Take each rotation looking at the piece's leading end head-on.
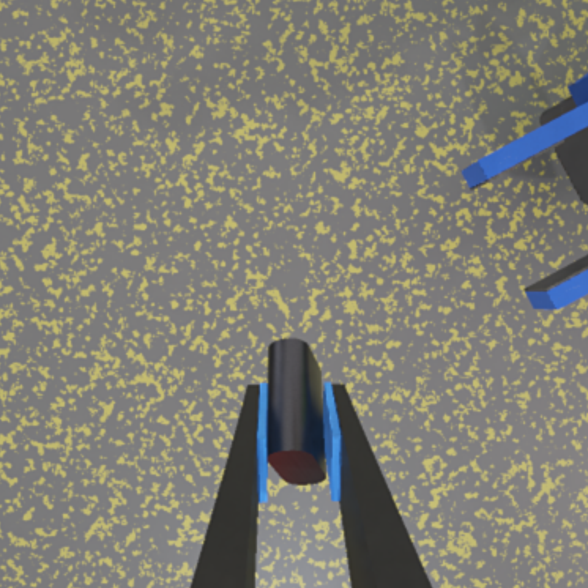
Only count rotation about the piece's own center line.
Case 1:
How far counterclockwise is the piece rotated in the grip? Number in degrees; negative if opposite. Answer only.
-17
